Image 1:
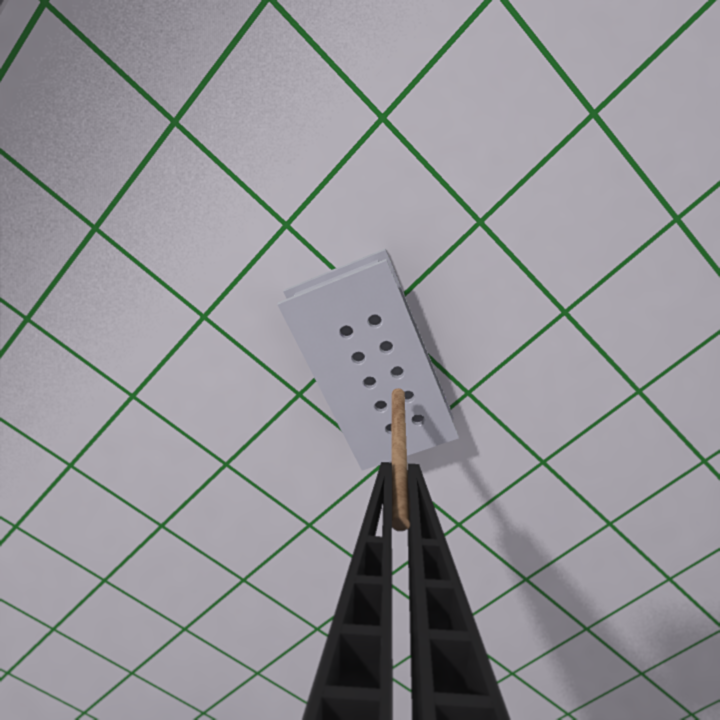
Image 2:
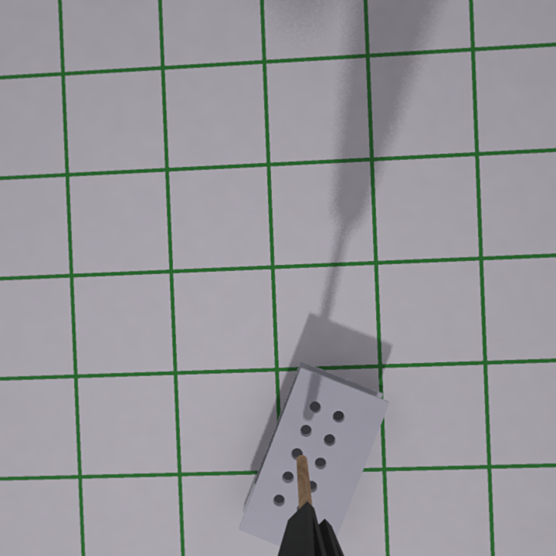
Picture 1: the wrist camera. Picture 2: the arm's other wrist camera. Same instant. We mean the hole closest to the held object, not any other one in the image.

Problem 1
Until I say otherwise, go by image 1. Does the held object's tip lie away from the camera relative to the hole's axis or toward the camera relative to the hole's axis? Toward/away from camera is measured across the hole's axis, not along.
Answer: Away
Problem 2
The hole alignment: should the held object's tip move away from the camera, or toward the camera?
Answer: Toward
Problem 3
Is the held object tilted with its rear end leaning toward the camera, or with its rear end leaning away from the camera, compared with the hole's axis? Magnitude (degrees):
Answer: 0 degrees
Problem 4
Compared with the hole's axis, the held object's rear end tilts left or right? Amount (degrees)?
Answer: 2 degrees left
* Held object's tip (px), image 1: (398, 393)
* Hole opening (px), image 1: (397, 372)
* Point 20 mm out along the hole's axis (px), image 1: (400, 402)
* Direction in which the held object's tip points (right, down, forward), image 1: [0.05, -0.43, 0.90]
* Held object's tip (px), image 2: (301, 460)
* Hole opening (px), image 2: (297, 453)
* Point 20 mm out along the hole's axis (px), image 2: (297, 476)
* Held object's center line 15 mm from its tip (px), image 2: (303, 479)
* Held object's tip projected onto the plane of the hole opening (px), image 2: (301, 449)
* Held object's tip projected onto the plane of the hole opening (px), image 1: (396, 379)
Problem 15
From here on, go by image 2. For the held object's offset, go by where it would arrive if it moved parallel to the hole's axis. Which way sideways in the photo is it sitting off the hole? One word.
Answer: right
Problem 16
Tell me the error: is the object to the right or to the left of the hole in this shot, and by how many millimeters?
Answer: To the right, 2 millimeters
